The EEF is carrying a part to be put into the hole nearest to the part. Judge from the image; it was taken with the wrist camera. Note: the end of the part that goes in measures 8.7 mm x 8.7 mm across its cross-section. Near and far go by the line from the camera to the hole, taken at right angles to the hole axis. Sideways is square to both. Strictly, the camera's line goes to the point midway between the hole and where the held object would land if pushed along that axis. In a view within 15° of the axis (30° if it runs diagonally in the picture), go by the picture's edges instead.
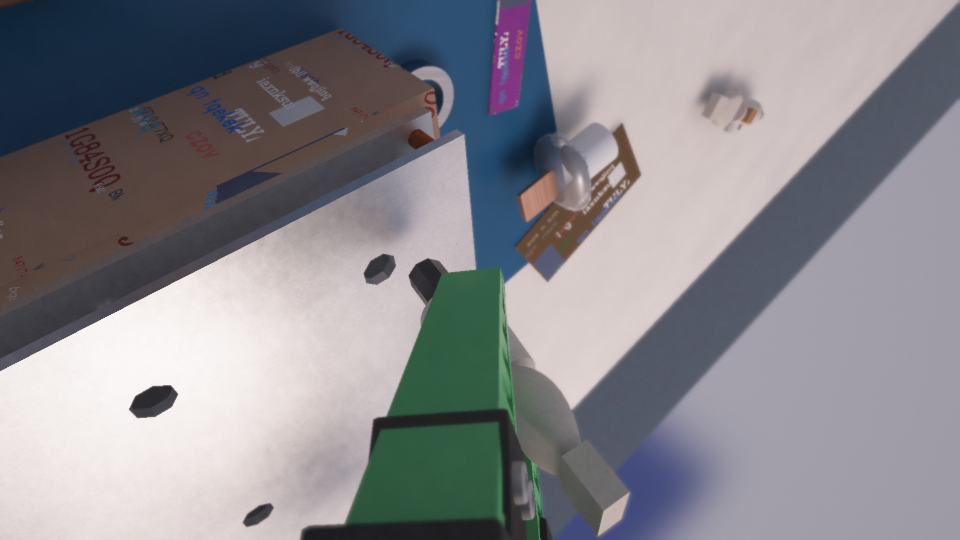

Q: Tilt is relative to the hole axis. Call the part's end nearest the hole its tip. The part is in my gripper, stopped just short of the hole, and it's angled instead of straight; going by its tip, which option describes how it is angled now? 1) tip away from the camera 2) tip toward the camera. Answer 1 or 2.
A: 1

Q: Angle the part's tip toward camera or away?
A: toward

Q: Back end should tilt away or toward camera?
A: away

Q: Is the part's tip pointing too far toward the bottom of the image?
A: No

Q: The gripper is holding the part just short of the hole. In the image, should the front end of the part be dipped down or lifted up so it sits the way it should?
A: down

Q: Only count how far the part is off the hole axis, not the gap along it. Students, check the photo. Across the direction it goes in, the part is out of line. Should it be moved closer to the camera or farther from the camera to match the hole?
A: Closer

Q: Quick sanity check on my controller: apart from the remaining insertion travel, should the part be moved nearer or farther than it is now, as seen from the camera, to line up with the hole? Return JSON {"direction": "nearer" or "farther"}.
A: {"direction": "nearer"}

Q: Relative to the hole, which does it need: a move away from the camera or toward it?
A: toward

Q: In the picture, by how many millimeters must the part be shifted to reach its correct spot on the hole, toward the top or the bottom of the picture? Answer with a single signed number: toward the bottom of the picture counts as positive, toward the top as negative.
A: +7 mm
